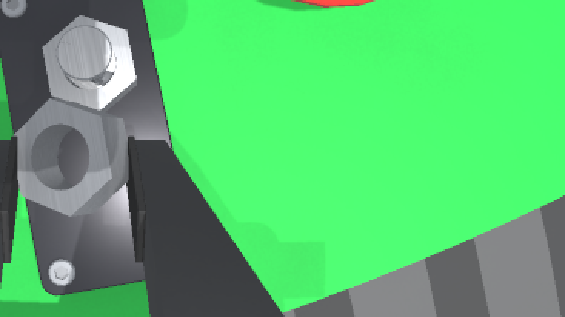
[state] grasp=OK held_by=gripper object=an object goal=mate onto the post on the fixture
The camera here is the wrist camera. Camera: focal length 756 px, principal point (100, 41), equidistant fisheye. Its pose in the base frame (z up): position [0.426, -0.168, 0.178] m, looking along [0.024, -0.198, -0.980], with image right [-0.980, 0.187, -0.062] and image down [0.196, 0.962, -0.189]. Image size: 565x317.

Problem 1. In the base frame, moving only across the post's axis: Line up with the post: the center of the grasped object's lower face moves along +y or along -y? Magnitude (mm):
-y, 21.2 mm
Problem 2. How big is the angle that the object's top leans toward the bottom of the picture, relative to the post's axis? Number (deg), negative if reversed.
2.2
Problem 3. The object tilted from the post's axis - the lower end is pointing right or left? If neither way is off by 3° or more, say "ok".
right
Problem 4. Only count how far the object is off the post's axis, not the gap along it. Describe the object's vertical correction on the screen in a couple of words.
Move it up
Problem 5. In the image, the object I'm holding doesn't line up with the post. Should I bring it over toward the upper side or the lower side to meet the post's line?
upper
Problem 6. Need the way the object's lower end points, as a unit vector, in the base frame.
[-0.37, 0.03, -0.93]
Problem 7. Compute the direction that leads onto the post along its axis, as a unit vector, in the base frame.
[0.00, 0.00, -1.00]
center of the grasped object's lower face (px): (84, 157)
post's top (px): (84, 52)
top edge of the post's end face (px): (84, 24)
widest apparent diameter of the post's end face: 56 px
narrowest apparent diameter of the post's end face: 55 px
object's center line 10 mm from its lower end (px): (60, 157)
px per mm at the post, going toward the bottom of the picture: 4.8
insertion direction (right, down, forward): [0.06, 0.19, 0.98]
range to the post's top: 15.4 cm
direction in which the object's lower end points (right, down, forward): [0.43, 0.13, 0.89]
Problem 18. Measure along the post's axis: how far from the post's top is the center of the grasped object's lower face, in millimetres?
Can't tell exactly when looking along the axis: about 1 to 18 mm. A side view would settle it.
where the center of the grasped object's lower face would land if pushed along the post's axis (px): (86, 157)
